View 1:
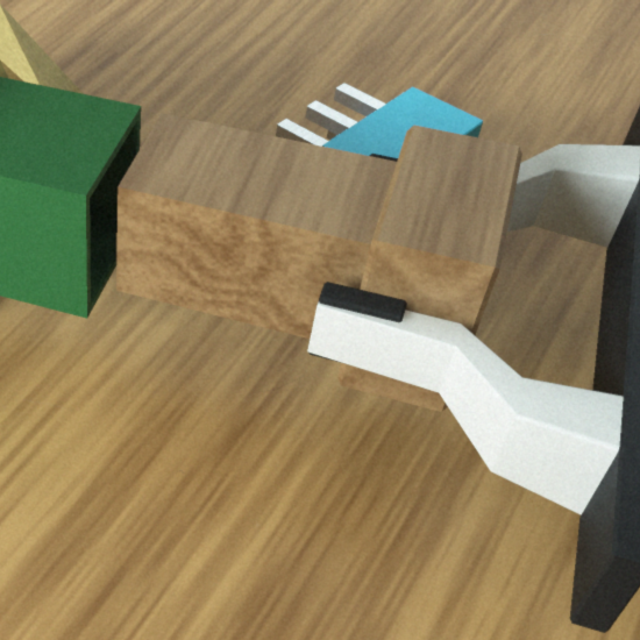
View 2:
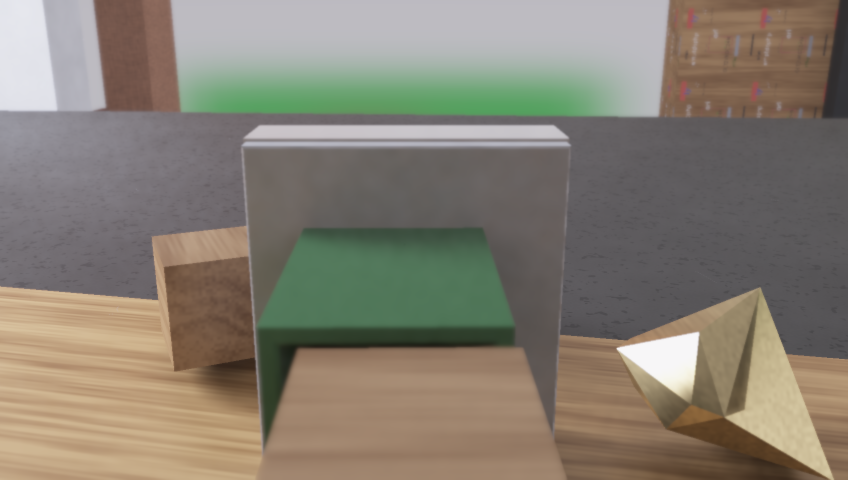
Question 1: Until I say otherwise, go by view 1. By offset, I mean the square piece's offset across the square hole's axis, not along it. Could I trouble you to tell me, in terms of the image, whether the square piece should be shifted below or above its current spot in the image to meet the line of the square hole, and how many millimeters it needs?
Below, 3 mm
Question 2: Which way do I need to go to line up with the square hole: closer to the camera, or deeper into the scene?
Closer to the camera.
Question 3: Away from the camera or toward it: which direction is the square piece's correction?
Toward the camera.
